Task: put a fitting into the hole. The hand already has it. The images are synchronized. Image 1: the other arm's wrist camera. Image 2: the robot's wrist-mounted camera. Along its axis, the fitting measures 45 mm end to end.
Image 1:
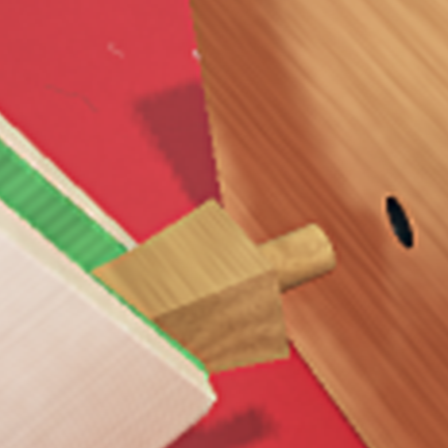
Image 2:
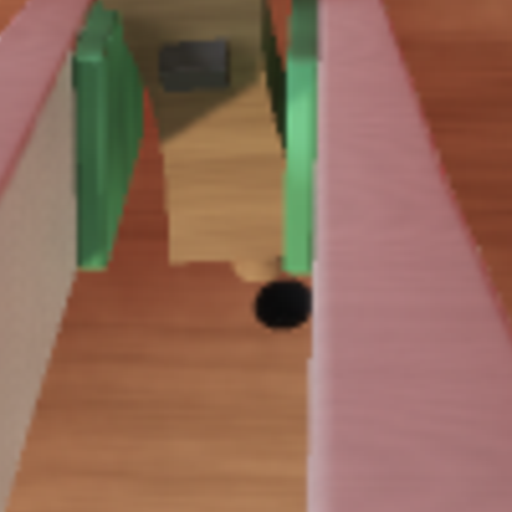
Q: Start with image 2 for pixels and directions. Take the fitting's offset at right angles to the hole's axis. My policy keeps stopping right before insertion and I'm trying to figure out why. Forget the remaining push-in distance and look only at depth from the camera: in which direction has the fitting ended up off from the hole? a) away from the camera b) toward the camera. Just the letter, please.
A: b
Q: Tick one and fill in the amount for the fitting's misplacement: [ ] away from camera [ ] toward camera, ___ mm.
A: Toward camera, 1.4 mm
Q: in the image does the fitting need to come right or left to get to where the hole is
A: right
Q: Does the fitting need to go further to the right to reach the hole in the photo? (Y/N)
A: Y
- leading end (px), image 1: (323, 247)
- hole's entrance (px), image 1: (399, 222)
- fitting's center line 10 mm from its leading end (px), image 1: (234, 283)
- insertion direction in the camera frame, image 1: [0.84, -0.37, 0.40]
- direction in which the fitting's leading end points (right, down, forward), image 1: [0.82, -0.39, 0.42]
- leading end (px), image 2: (261, 260)
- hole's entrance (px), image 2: (284, 304)
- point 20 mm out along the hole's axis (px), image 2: (261, 174)
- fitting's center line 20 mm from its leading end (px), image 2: (227, 121)
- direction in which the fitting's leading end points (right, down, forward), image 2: [0.13, 0.69, 0.71]
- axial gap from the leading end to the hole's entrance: 9.4 mm
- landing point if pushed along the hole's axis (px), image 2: (271, 318)
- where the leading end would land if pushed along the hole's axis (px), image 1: (403, 215)
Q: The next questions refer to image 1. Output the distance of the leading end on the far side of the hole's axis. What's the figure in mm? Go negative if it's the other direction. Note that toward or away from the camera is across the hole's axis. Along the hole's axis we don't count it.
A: -2.0
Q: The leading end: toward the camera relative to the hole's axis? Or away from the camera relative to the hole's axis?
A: toward
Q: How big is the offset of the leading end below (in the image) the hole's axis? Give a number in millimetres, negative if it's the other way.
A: -0.5
